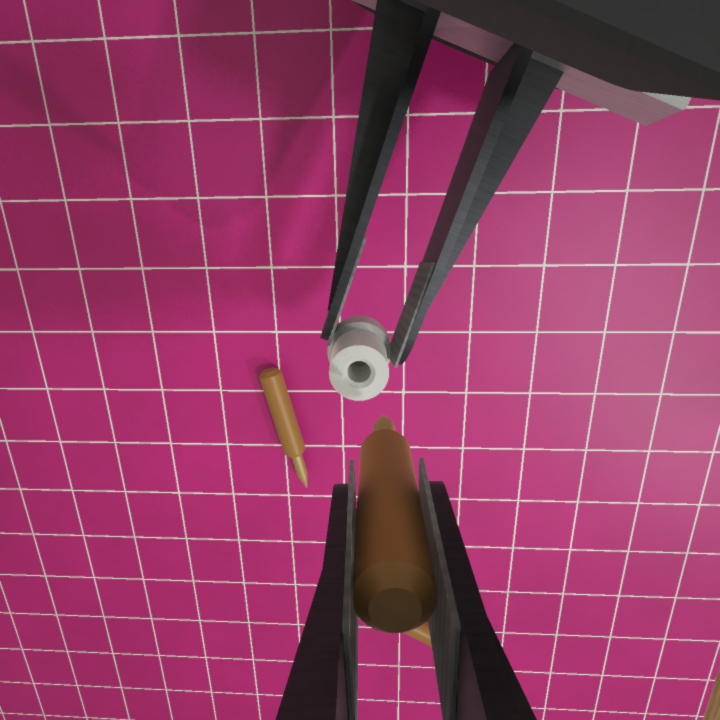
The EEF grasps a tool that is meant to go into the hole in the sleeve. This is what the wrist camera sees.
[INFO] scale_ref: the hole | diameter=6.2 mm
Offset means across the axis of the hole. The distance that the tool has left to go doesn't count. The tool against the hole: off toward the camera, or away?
away
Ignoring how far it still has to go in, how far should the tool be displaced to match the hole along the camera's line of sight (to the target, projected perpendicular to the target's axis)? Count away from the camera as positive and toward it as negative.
-7.0 mm
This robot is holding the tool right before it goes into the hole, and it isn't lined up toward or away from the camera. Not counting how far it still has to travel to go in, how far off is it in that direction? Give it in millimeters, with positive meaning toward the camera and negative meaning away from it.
-7.0 mm
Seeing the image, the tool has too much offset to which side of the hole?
The right
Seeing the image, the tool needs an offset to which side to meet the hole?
The left
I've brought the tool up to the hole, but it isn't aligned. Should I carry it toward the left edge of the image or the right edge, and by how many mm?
The left edge, 5.6 mm
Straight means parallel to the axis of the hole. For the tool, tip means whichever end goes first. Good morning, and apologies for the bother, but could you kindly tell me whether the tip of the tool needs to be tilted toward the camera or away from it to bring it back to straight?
Toward
